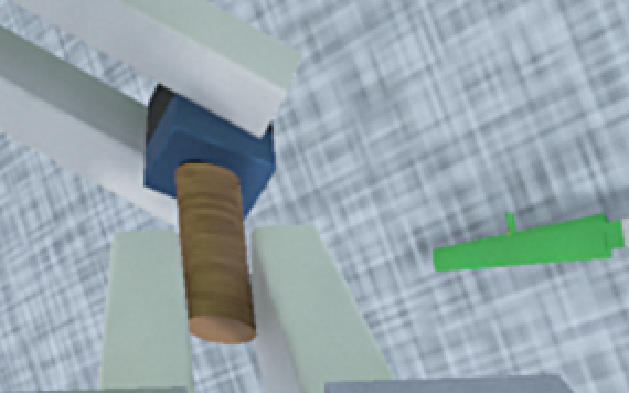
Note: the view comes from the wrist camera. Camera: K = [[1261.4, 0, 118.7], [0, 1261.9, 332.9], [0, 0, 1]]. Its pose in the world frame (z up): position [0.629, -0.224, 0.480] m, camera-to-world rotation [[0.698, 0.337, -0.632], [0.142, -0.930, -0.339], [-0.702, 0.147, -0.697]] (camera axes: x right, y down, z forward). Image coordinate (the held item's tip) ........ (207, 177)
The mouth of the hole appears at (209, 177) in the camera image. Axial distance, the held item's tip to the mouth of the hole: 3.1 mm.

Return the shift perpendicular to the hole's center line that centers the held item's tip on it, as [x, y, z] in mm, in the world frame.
[-0.1, -2.0, -1.0]

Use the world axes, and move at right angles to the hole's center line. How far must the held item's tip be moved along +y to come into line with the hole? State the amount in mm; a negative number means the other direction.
-2.0

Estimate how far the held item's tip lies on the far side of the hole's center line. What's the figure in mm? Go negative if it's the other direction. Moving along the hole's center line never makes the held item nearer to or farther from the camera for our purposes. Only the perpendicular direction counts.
-2.2

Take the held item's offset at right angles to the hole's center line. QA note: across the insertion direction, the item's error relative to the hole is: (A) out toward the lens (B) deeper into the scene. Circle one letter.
A

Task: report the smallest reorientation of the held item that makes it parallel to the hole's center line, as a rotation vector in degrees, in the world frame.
[-3, -3, 2]

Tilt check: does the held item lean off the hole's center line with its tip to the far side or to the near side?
near side

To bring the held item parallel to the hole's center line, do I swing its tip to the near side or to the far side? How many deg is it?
4 degrees to the far side

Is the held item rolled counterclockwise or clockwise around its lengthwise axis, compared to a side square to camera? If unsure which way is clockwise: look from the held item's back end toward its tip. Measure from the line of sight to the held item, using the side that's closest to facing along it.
clockwise

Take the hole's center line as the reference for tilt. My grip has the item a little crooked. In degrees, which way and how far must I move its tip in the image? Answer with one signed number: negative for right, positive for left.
-3°

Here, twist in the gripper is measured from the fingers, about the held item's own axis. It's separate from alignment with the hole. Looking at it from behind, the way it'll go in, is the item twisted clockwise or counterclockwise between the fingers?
clockwise

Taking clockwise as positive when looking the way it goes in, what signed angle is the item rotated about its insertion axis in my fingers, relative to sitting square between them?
17°

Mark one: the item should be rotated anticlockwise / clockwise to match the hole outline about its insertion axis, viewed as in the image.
clockwise

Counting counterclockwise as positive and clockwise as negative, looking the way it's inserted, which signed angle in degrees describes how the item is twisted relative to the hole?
8°
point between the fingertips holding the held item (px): (216, 285)
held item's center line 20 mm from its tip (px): (215, 270)
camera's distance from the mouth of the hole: 18.7 cm
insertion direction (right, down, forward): [0.05, -0.66, 0.75]
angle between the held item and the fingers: 26 degrees
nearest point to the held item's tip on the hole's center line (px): (209, 189)
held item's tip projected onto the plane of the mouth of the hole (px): (207, 164)
